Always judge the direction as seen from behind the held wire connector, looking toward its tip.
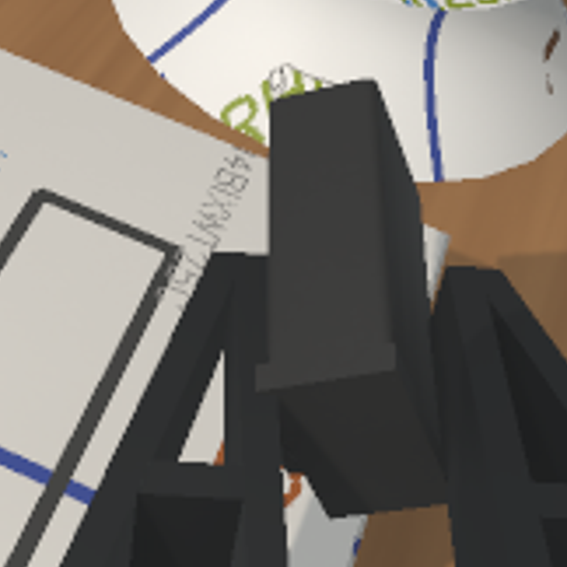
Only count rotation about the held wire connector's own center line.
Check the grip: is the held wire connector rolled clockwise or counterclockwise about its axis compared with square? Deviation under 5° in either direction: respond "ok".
Counterclockwise
